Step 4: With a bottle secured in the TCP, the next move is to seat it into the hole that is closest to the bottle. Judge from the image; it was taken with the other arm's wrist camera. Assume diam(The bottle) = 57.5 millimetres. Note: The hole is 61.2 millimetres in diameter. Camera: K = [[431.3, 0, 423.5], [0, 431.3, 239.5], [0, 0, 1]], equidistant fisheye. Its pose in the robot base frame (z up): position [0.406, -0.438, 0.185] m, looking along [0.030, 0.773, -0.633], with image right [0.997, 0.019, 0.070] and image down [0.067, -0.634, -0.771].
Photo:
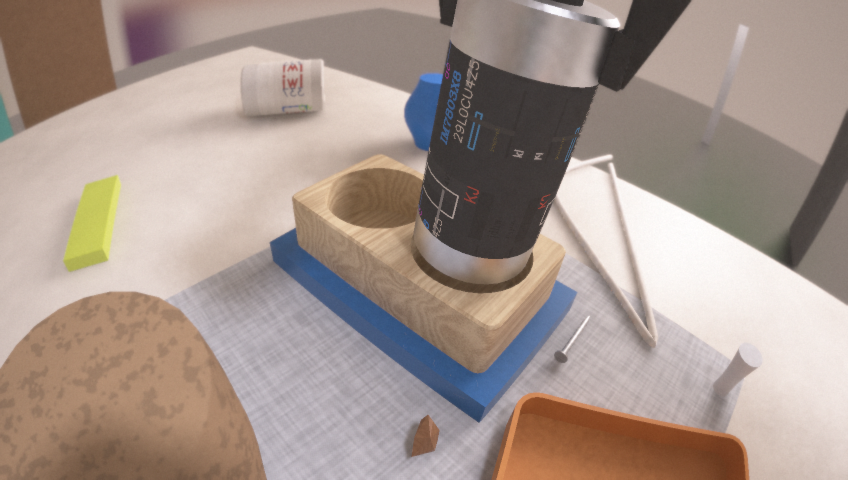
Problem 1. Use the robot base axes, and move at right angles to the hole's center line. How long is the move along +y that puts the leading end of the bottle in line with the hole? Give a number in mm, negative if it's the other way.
-0.8
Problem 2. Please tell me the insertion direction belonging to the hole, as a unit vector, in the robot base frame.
[0.00, 0.00, -1.00]
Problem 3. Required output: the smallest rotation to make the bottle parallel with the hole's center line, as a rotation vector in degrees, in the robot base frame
[-3, -5, 0]
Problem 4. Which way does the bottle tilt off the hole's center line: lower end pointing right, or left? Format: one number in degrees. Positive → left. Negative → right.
5
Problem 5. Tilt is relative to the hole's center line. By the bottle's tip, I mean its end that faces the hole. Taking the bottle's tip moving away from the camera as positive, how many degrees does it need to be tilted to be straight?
-2°
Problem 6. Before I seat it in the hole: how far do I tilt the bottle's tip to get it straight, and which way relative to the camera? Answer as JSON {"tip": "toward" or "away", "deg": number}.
{"tip": "toward", "deg": 2}
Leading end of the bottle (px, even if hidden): (471, 242)
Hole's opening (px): (472, 248)
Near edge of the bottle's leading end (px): (463, 281)
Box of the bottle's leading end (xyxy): [417, 207, 523, 283]
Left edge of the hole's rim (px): (412, 236)
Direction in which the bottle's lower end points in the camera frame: [-0.15, 0.73, 0.67]
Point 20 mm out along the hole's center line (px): (478, 215)
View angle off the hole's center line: 51 degrees
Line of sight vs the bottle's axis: 49 degrees
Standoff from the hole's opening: 2.8 mm
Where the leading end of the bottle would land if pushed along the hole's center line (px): (470, 246)
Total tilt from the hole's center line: 6 degrees
